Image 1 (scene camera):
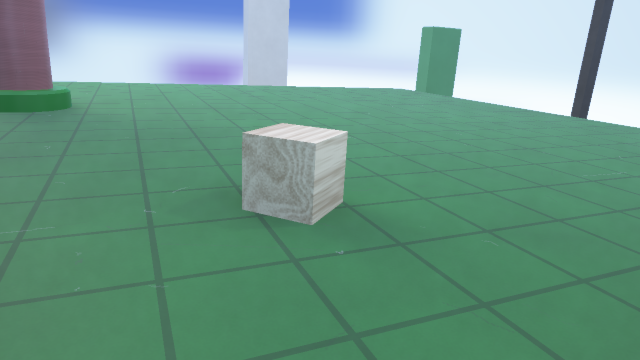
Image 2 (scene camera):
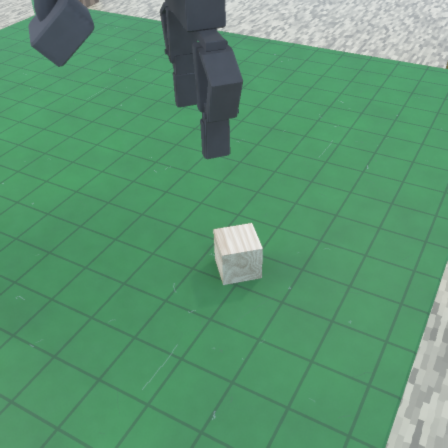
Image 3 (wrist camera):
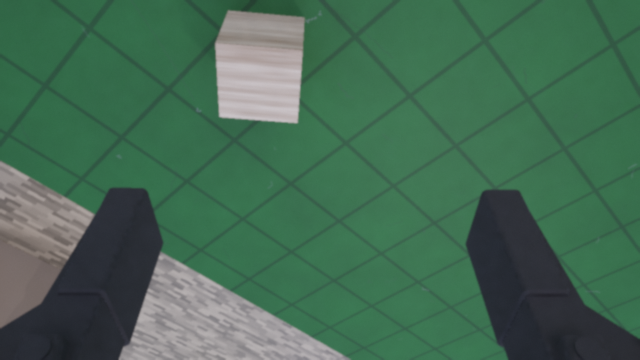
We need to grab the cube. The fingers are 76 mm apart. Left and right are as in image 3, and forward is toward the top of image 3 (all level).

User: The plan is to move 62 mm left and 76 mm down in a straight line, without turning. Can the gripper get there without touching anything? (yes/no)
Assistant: yes
